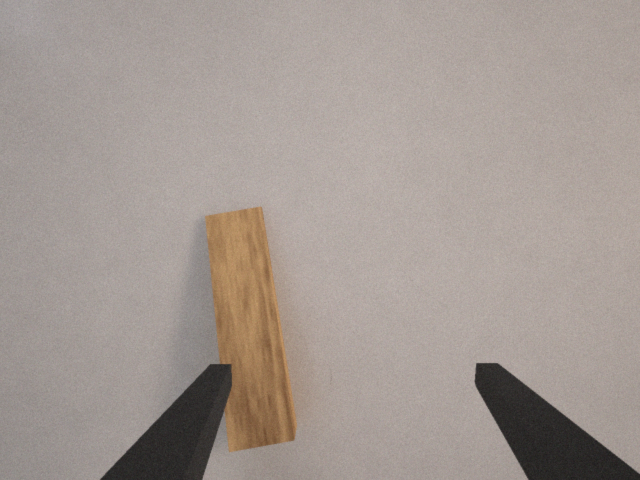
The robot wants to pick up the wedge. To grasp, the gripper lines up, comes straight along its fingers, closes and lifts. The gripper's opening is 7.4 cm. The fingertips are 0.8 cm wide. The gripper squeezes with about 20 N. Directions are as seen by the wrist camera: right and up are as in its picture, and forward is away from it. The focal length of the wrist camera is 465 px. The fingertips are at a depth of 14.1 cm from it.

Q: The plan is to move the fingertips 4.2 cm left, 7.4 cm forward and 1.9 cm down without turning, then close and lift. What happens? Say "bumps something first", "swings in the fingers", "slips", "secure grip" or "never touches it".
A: never touches it

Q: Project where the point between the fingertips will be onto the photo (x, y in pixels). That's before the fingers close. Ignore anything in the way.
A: (250, 367)
